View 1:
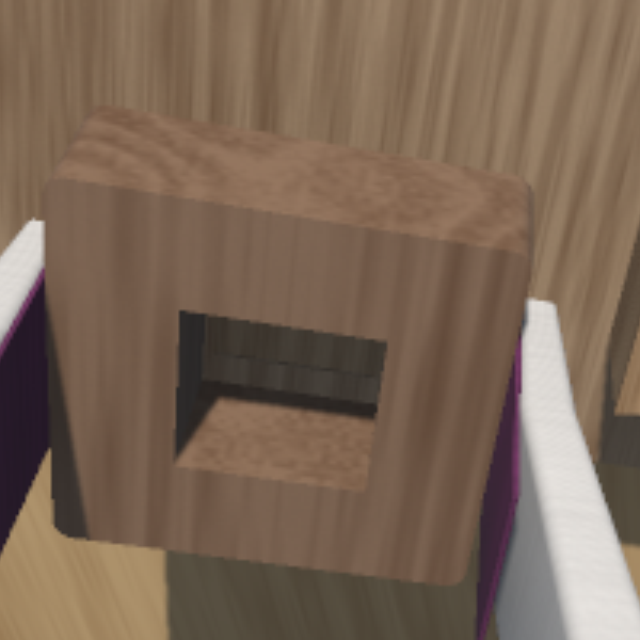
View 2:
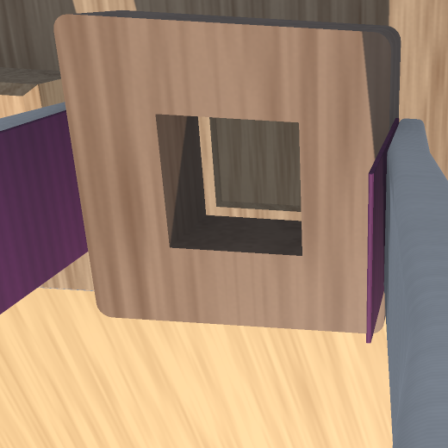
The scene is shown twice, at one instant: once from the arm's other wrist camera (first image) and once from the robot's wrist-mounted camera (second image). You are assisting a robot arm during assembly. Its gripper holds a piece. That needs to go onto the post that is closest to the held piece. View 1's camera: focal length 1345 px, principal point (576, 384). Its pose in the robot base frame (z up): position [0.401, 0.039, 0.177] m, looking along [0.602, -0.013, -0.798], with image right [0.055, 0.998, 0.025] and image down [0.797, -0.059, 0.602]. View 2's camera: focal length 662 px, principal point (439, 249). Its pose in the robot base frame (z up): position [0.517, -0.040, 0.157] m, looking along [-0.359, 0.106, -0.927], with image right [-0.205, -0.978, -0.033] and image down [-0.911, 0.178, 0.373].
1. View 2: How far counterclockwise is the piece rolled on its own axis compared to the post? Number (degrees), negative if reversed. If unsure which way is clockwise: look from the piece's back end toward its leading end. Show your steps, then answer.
Across its leading end, its midline runs from (254, 17) to (267, 284)
Matched to the post, that would run from (254, 17) to (267, 284)
So it's rolled about 0°
=> 0
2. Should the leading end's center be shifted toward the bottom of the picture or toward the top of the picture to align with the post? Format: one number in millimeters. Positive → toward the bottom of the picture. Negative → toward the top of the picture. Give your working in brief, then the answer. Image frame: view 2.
Leading end at (261, 161), post at (266, 158)
Gap along the axis ≈ 3.1 mm
Pushed straight on, it lands at (266, 157)
Its miss has a component of 0.9 px toward the top of the picture
Scale that way ≈ 5.14 px/mm
Offset = 0.9 / 5.14 = 0.2 mm
=> 0.2
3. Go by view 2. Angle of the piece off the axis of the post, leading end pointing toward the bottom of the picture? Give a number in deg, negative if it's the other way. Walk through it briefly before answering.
Leading end at (261, 161)
10 mm back along its center line: (245, 175)
If it were straight, that would be at (245, 176)
The difference has a component of 0.1 px toward the top of the picture
At about 5.64 px/mm, that's 0.1 / 5.64 = 0.0 mm
Its back end leans asin(0.0 / 10) = 0° that way
=> 0
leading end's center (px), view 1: (298, 321)
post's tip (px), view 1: (301, 306)
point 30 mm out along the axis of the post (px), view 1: (263, 459)
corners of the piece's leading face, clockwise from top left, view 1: (86, 100), (536, 177), (467, 498), (89, 446)
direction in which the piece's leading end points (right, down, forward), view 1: [-0.03, -0.60, 0.80]
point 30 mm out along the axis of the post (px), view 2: (210, 207)
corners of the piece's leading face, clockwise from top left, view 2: (108, 9), (401, 26), (393, 292), (141, 277)
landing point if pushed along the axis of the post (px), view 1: (301, 307)
